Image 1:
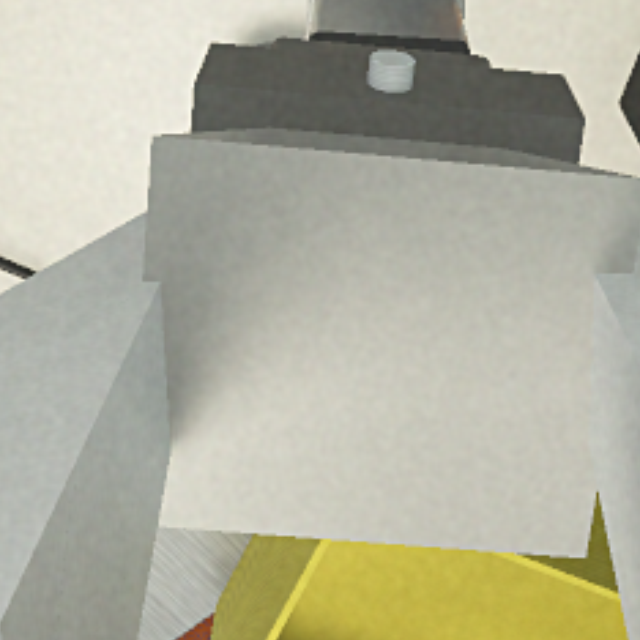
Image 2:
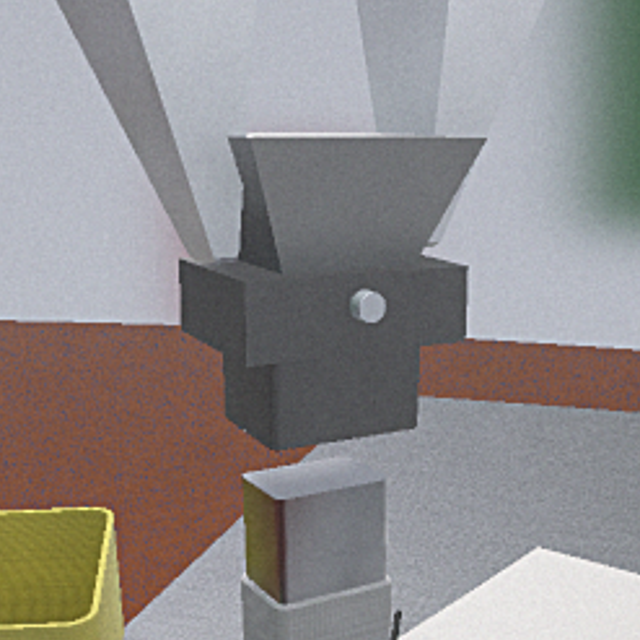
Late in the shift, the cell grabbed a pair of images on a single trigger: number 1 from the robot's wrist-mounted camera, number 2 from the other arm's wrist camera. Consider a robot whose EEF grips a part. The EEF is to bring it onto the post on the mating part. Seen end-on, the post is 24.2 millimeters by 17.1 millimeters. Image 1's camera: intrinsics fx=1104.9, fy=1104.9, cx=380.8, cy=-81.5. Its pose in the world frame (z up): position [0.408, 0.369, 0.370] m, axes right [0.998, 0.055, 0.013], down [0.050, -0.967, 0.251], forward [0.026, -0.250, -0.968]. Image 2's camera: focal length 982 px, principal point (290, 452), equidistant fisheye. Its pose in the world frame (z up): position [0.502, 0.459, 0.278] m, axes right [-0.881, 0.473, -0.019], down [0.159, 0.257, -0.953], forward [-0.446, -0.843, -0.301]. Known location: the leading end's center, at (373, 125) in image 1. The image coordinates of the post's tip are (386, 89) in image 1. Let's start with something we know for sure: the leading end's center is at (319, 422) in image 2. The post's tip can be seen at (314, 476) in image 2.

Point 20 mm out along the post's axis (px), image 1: (388, 149)
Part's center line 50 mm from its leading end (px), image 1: (378, 331)
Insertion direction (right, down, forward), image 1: [-0.01, -0.25, 0.97]
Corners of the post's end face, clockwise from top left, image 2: (239, 474), (346, 455), (391, 478), (278, 500)
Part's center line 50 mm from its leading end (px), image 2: (320, 157)
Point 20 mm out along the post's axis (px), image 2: (313, 374)
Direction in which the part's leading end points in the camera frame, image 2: [0.00, 0.94, 0.33]
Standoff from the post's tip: 10.3 mm
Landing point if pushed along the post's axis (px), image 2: (320, 473)
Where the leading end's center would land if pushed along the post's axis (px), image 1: (373, 95)

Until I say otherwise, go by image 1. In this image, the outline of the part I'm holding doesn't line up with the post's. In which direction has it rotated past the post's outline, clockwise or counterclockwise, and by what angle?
Clockwise, 2°.

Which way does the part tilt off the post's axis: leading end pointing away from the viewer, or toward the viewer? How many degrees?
Away, 2°

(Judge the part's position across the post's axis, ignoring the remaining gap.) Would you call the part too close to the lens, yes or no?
No

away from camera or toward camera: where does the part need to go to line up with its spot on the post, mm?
toward camera, 1.0 mm

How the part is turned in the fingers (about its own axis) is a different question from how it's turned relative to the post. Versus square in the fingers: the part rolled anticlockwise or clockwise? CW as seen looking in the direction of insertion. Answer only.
Clockwise

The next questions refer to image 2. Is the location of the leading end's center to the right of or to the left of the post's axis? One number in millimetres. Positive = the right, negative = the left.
1.1
